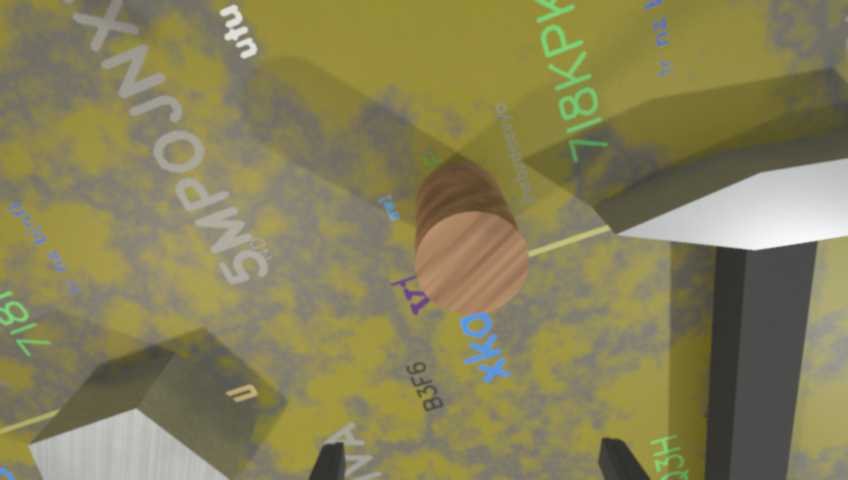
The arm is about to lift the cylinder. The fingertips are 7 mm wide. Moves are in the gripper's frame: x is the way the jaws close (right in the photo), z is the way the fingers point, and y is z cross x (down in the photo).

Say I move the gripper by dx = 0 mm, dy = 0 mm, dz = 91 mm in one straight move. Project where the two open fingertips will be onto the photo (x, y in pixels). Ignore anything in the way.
(376, 262) and (521, 260)

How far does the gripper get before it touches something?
All the way
